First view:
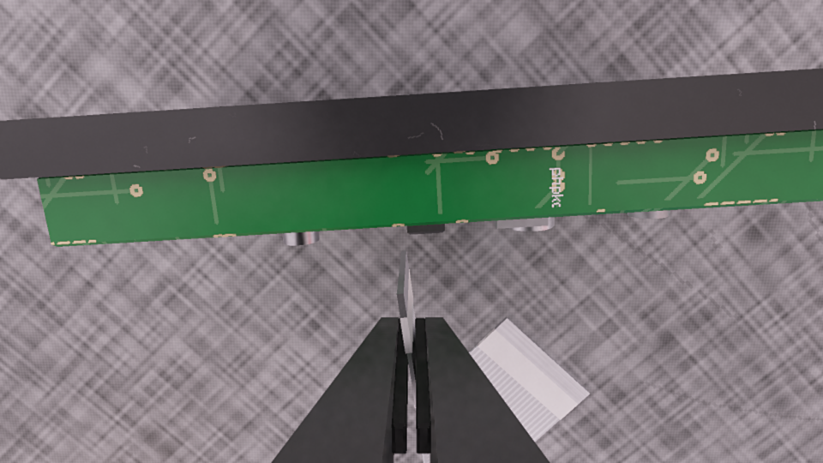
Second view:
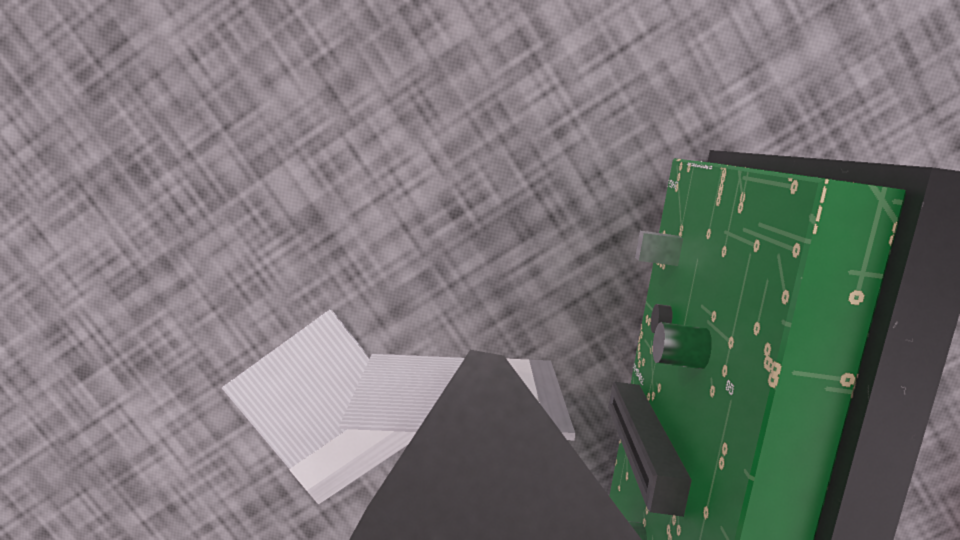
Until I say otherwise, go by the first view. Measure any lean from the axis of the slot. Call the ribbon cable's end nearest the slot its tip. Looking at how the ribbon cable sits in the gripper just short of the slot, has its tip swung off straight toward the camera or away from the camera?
Its tip has swung 3° away from the camera.
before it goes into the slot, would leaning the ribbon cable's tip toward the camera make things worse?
no
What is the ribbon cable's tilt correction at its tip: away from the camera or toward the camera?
The tip needs 3° toward the camera.
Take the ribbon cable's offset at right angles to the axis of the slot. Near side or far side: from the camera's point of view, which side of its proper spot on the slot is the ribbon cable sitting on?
Far side
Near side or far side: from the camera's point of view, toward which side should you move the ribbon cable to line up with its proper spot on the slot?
Near side
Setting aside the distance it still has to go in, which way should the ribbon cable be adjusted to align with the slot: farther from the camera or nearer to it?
Nearer
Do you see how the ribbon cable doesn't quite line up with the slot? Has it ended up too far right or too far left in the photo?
It's ended up too far left.
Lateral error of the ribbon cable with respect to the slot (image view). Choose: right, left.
Left
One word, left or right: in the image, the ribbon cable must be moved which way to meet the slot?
right
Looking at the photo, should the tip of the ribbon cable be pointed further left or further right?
It should be pointed further right.
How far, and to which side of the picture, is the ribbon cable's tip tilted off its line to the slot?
4° to the left
